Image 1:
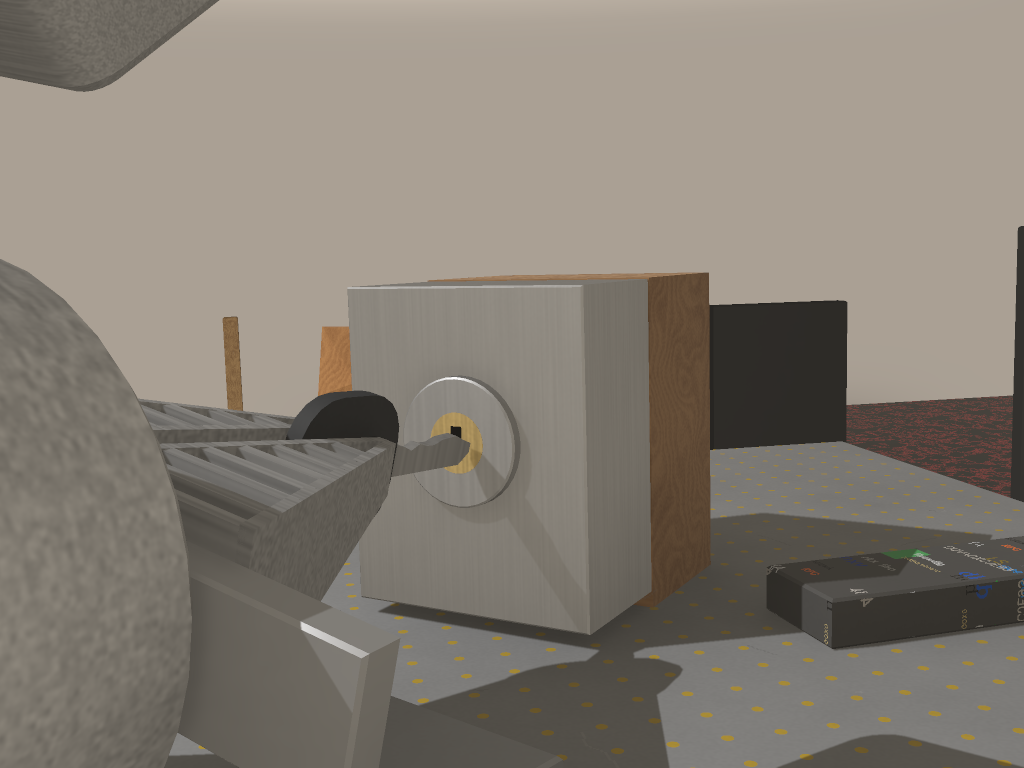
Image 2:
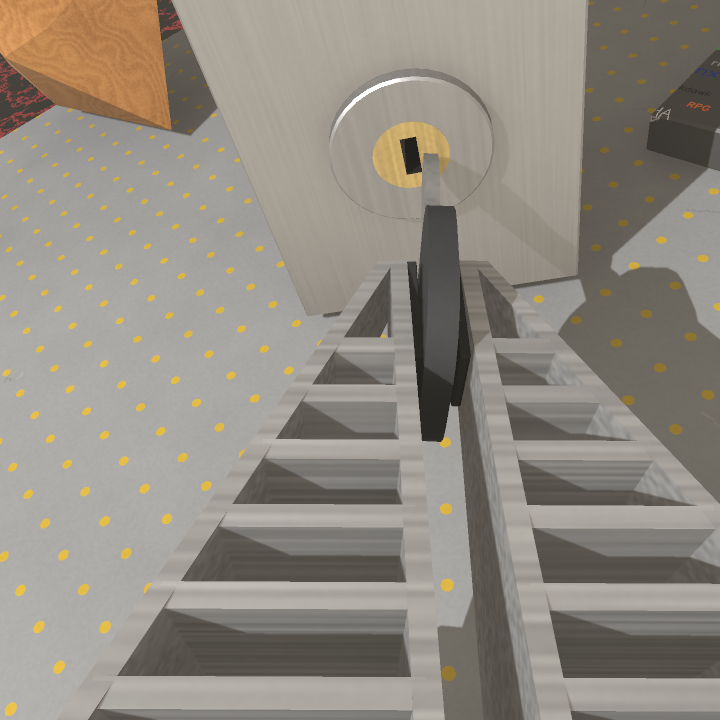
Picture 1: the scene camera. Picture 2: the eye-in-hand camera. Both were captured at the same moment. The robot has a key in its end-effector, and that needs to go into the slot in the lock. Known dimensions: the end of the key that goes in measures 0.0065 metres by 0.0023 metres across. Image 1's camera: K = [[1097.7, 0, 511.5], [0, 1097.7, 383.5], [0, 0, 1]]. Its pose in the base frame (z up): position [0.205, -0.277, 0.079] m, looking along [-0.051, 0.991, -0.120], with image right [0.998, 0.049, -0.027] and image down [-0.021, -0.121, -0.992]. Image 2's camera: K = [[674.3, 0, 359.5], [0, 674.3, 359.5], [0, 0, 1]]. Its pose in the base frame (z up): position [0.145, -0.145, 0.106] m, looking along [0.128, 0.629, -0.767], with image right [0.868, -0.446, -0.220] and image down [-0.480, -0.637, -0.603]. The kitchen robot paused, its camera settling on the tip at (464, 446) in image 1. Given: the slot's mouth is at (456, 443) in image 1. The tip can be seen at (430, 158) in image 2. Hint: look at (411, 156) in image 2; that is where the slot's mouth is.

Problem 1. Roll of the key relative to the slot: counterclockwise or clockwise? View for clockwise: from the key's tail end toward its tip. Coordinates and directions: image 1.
clockwise
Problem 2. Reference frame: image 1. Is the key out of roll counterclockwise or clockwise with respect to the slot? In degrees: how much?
13° clockwise
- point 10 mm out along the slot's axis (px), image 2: (414, 195)
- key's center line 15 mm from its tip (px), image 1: (419, 453)
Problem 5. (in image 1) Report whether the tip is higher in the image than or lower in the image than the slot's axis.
lower
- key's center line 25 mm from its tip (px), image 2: (431, 260)
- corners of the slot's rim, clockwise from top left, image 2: (399, 139), (415, 136), (422, 171), (406, 174)
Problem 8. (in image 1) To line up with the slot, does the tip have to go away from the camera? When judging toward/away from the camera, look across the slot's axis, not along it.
yes
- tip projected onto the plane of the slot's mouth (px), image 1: (468, 444)
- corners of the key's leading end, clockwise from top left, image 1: (461, 439), (470, 442), (468, 452), (459, 449)
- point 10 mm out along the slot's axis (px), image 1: (428, 451)
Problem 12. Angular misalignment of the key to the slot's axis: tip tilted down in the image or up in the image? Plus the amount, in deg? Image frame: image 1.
5° down
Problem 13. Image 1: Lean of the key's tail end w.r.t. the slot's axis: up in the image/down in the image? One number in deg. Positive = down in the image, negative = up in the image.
-5
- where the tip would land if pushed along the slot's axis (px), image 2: (429, 153)
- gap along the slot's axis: 1.5 mm
